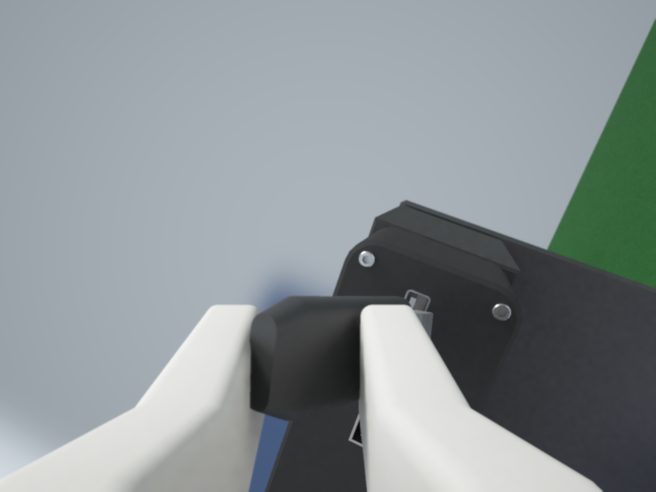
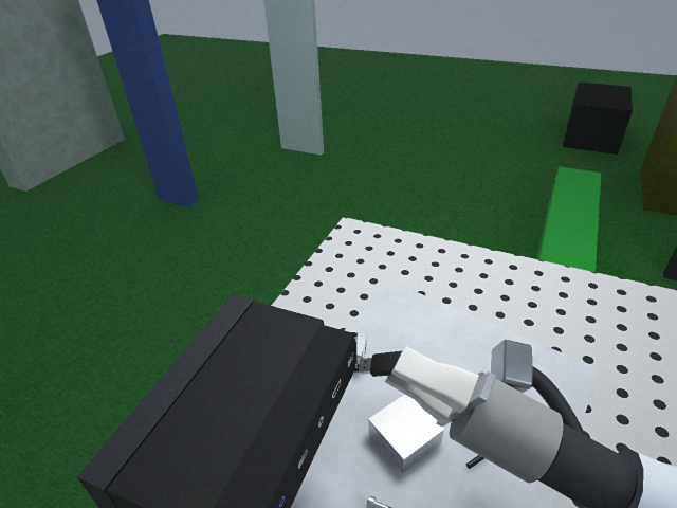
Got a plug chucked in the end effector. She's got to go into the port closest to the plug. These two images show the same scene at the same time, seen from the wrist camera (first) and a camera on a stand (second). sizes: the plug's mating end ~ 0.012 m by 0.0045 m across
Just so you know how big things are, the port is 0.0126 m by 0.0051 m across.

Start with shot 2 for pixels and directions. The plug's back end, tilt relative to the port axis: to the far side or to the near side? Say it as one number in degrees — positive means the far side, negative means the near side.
-19
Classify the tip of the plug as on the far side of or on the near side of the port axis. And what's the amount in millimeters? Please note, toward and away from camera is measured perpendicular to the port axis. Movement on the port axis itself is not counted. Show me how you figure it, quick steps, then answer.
Shot 2: tip at (360, 366), port at (350, 360)
Shot 1: tip at (421, 337), port at (410, 317)
Let g be the gap along the axis, d the offset away from shot 2's camera, and s the offset downward in shot 2
s ≈ 2.9 mm
In shot 2 it looks 8.8 mm out along the axis: 0.97 g + 0.25 d = 8.8
In shot 1 it looks 3.9 mm across the axis (right is positive): 0.81 d + 0.58 s = 3.9
Solving: g = 8.4 mm, d = 2.7 mm
Answer: far side, 2.7 mm
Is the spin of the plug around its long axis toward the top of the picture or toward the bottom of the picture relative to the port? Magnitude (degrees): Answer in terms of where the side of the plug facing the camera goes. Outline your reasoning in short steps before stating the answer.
Across its tip, its midline runs from (359, 373) to (361, 359)
Matched to the port, that would run from (358, 372) to (362, 361)
So it's rolled about 18° toward the bottom of the picture
Answer: down, 18 degrees
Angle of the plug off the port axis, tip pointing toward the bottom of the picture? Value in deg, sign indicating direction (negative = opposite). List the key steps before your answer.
Tip at (360, 366)
30 mm back along its center line: (393, 363)
If it were straight, that would be at (395, 376)
The difference has a component of 12.3 px toward the top of the picture
At about 1.29 px/mm, that's 12.3 / 1.29 = 9.5 mm
Its back end leans asin(9.5 / 30) = 18° that way, so its tip points toward the bottom of the picture
Answer: 18
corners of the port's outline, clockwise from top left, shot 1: (409, 290), (429, 298), (410, 344), (391, 335)
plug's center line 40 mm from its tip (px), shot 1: (304, 355)
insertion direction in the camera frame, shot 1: [0.28, -0.15, 0.95]
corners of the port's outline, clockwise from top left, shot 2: (353, 352), (353, 356), (348, 367), (347, 363)
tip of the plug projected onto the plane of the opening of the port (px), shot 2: (350, 363)
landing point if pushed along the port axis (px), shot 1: (424, 326)
